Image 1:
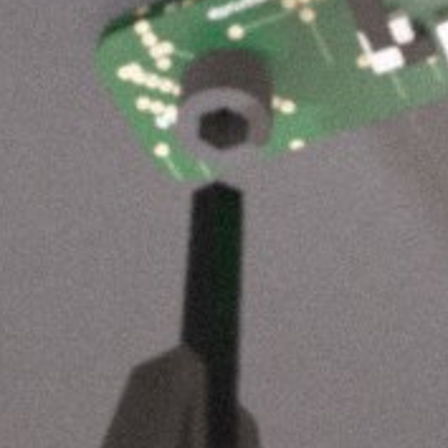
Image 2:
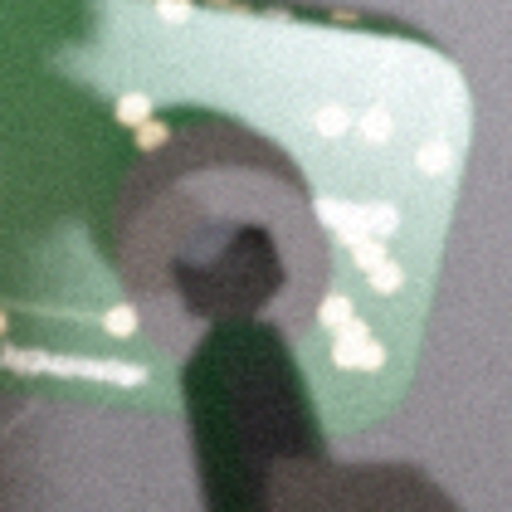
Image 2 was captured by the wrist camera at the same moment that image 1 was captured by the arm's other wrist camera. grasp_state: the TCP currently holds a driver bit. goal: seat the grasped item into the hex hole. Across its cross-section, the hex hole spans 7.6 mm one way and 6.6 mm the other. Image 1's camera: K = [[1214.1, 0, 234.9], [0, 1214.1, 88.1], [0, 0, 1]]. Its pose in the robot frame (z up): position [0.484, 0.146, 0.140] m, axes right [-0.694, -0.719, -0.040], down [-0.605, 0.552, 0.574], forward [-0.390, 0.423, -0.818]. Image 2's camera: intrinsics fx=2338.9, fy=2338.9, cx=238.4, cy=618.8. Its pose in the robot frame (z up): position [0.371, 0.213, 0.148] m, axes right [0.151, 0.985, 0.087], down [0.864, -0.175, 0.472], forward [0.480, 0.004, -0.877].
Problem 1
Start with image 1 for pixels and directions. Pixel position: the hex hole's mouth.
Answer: (223, 129)
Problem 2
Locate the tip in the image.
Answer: (218, 199)
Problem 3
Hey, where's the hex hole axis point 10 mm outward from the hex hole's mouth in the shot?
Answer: (219, 178)
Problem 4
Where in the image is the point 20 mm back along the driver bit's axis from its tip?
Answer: (211, 325)
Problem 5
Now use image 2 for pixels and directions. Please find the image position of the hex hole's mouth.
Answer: (227, 271)
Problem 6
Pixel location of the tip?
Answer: (240, 370)
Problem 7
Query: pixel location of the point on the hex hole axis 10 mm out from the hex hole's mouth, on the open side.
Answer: (242, 332)
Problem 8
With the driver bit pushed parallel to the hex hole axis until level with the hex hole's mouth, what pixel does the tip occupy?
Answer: (219, 277)
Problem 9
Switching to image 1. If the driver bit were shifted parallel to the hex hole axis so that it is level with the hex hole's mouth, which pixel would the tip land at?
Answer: (224, 125)
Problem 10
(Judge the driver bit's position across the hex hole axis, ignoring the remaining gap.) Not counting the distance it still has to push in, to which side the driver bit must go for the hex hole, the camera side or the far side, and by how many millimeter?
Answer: To the far side, 0.6 mm.
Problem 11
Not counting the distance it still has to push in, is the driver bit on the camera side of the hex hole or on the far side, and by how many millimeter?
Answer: On the camera side, 0.6 mm.
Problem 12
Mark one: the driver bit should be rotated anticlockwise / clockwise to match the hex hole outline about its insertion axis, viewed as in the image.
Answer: clockwise
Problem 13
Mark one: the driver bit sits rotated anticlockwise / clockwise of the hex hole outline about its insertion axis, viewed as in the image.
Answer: anticlockwise
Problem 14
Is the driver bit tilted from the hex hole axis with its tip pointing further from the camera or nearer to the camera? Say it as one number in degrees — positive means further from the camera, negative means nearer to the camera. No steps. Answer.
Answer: -1
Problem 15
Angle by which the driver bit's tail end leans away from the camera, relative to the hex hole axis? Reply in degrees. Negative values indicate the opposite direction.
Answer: 1
